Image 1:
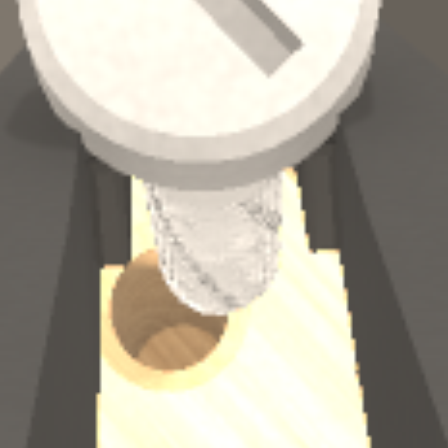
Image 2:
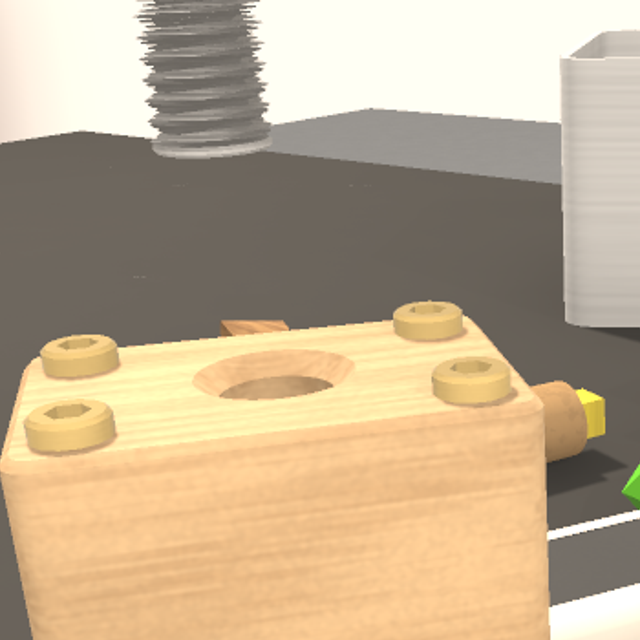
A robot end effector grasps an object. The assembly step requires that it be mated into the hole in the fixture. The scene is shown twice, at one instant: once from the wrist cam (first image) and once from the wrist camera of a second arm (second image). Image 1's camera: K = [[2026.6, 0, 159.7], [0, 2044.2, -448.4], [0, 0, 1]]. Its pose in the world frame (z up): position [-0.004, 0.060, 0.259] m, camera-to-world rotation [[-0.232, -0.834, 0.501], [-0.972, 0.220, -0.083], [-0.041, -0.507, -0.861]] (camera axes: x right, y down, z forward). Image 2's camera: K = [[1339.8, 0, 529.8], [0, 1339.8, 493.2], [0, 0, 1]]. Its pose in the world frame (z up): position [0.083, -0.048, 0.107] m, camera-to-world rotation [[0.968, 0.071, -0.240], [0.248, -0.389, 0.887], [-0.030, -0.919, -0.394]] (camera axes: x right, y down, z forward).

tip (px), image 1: x=218, y=250
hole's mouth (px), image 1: x=168, y=303
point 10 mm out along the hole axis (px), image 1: x=164, y=280
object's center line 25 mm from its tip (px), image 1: x=213, y=172
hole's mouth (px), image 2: x=274, y=373
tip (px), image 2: x=213, y=148
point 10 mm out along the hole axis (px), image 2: x=262, y=264
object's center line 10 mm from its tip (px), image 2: x=198, y=19
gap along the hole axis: 20.7 mm
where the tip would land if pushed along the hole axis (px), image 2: x=242, y=389
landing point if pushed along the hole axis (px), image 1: x=222, y=300
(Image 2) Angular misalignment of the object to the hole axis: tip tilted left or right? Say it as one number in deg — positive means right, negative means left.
0
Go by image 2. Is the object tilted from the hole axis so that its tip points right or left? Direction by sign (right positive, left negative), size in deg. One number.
0
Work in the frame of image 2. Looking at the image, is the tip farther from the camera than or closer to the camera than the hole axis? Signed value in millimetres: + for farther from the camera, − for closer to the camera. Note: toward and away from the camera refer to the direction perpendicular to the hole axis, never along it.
-3.8
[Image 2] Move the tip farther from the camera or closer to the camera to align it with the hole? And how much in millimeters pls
3.8 mm farther
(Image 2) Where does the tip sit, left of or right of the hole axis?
left
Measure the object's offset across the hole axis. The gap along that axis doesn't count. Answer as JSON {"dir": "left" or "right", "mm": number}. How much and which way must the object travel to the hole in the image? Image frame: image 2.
{"dir": "right", "mm": 3.0}
